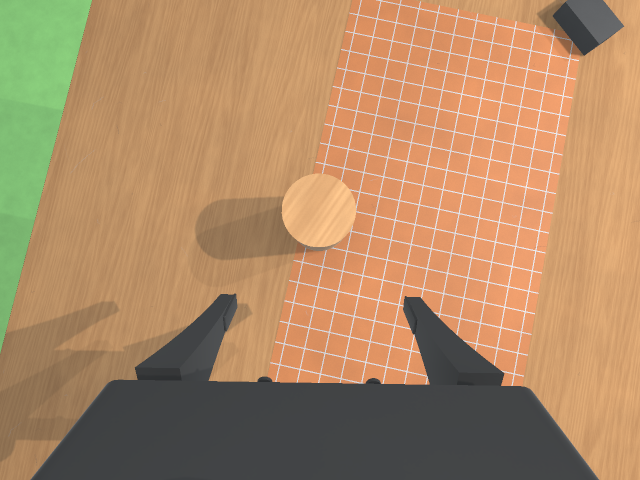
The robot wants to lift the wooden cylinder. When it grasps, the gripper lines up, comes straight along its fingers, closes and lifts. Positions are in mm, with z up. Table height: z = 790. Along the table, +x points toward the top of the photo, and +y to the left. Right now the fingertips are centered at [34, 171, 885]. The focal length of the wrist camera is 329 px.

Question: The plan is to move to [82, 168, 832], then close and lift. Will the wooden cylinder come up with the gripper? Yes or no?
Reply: Yes

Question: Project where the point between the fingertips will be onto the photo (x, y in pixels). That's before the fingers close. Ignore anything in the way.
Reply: [324, 224]

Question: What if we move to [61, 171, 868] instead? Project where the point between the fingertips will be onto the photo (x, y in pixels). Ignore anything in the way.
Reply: [320, 253]

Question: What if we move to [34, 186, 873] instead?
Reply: [294, 299]
